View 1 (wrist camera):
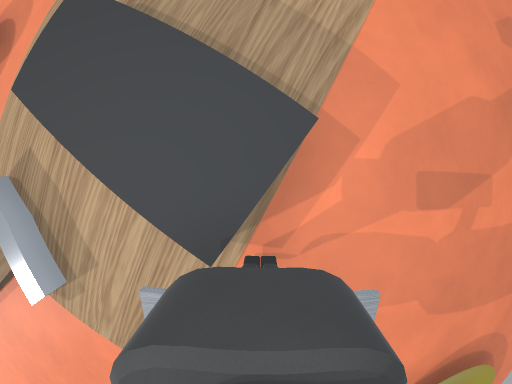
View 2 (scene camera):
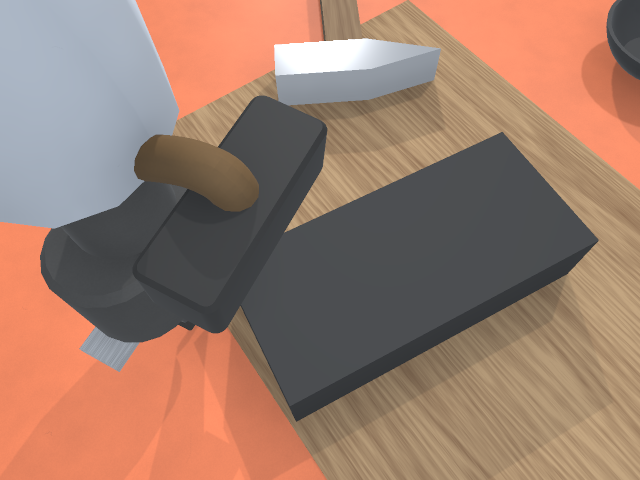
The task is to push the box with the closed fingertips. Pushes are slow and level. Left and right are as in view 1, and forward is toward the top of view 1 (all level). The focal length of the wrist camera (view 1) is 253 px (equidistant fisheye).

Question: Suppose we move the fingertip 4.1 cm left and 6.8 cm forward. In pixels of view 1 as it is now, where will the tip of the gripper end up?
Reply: (195, 157)

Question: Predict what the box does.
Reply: It slides along with almost no turn.
